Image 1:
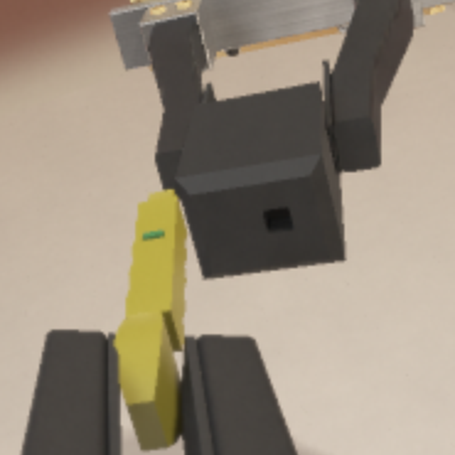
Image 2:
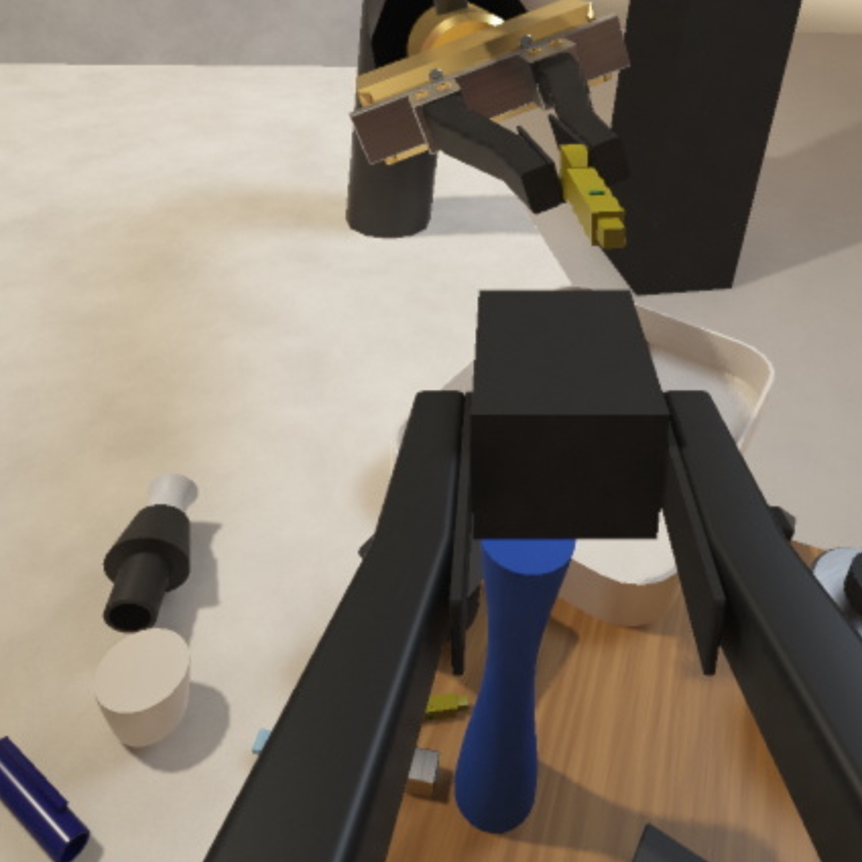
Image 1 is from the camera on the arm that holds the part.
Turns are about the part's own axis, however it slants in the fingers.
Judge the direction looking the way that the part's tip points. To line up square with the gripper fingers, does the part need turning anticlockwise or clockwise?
clockwise

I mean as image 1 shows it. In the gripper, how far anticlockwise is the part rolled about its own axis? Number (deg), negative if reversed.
18

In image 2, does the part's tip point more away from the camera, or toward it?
toward

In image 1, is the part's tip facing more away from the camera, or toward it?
away
